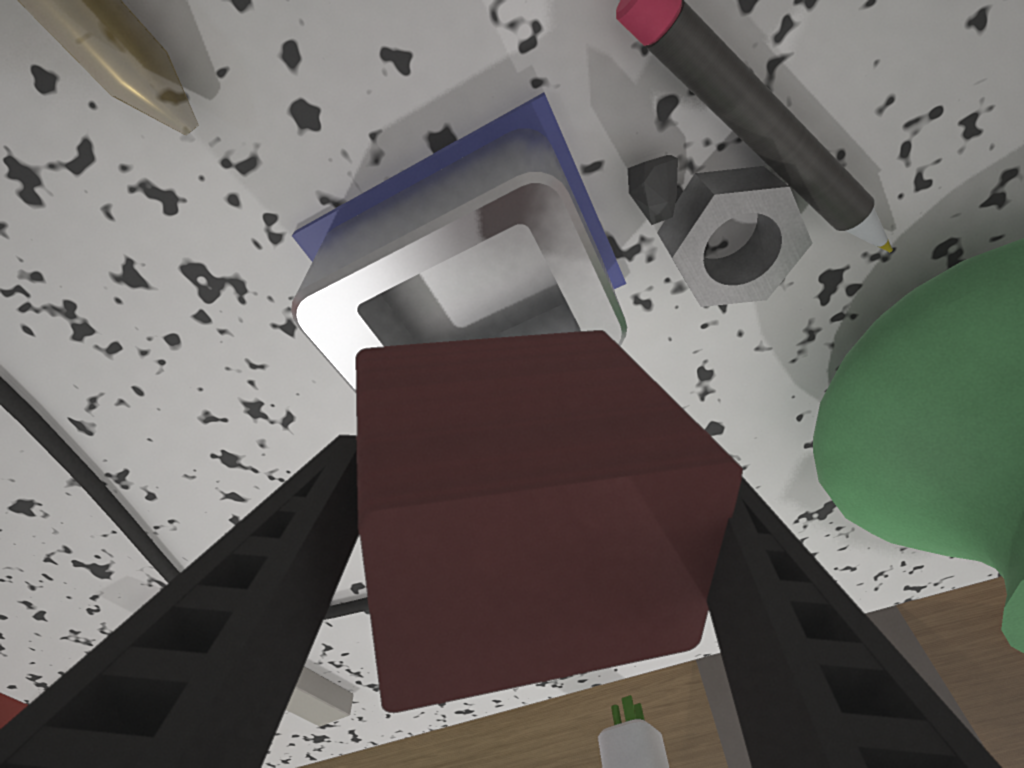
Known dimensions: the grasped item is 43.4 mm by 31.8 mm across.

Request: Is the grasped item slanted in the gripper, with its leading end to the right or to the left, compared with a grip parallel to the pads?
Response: Left
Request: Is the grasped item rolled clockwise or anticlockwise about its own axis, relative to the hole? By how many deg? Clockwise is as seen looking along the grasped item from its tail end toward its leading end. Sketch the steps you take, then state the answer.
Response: Across its leading end, its midline runs from [363, 433] to [601, 408]
Matched to the hole, that would run from [384, 482] to [592, 357]
So it's rolled about 29° clockwise
Final answer: Clockwise, 29°
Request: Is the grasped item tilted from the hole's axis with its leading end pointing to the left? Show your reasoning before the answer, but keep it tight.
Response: Leading end at [487, 420]
30 mm back along its center line: [533, 532]
If it were straight, that would be at [490, 563]
The difference has a component of 41.6 px to the right
At about 7.33 px/mm, that's 41.6 / 7.33 = 5.7 mm
Its tail end leans asin(5.7 / 30) = 11° that way, so its leading end points to the left
Final answer: Yes
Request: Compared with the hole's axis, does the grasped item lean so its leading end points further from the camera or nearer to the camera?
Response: Further
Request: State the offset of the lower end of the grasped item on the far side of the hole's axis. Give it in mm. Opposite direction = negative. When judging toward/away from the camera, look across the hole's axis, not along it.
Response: -3.6
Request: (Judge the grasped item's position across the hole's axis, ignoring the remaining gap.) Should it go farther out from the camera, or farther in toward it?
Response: Farther out from the camera, 3.6 mm.
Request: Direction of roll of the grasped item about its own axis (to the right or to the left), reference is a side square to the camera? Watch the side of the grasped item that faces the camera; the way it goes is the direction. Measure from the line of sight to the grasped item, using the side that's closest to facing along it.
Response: Right
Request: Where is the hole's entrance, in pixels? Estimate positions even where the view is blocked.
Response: [471, 321]
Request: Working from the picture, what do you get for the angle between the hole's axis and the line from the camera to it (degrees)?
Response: 31°
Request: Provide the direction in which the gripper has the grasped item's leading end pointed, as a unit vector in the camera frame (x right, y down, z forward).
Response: [-0.24, -0.45, 0.86]
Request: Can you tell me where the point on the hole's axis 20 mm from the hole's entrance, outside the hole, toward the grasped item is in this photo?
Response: [470, 371]
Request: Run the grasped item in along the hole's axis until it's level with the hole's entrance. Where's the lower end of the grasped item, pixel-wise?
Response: [485, 308]
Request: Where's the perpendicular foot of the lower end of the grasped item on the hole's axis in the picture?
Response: [469, 435]
